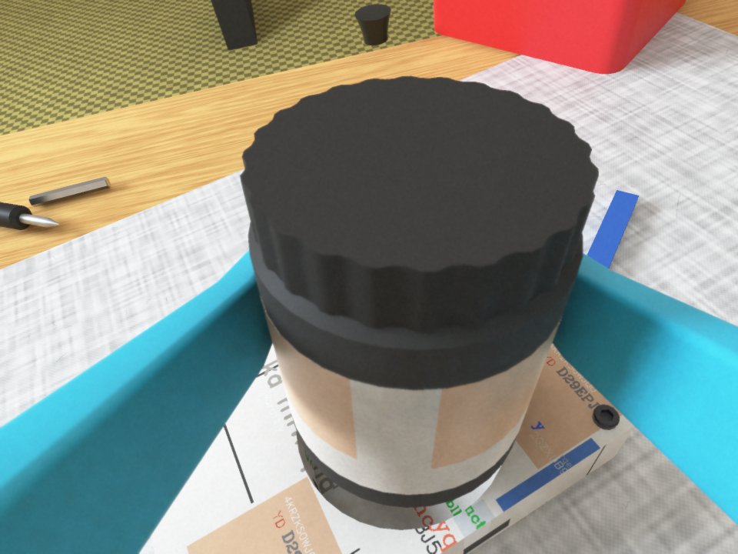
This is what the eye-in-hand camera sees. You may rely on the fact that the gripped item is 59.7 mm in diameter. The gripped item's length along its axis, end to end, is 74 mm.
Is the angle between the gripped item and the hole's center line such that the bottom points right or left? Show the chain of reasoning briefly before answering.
Bottom at (404,395)
50 mm back along its center line: (410,258)
If it were straight, that would be at (385,277)
The difference has a component of 28.0 px right
At about 5.14 px/mm, that's 28.0 / 5.14 = 5.4 mm
Its tail end leans asin(5.4 / 50) = 6° that way, so its bottom points left
Final answer: Left

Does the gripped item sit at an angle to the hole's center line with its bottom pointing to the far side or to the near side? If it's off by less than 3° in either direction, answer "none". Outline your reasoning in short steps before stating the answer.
Bottom at (404,395)
50 mm back along its center line: (410,258)
If it were straight, that would be at (385,277)
The difference has a component of 15.6 px to the far side
At about 3.9 px/mm, that's 15.6 / 3.9 = 4.0 mm
Its tail end leans asin(4.0 / 50) = 5° that way, so its bottom points to the near side
Final answer: Near side

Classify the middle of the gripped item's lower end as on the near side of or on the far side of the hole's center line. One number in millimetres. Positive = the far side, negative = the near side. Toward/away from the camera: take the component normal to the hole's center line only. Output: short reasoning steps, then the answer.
Bottom at (404,395), hole at (400,414)
Gap along the axis ≈ 13.4 mm
Pushed straight in, it lands at (407,416)
Its miss has a component of 3.3 px to the near side
Scale that way ≈ 3.28 px/mm
Offset = 3.3 / 3.28 = 1.0 mm
Final answer: -1.0
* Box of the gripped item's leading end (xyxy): [300, 316, 510, 501]
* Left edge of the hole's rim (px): (296,431)
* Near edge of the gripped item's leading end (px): (424,500)
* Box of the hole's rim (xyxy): [296, 326, 509, 528]
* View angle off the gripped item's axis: 32°
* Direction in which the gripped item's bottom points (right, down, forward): [0.03, 0.71, 0.71]
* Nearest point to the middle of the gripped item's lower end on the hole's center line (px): (396,393)
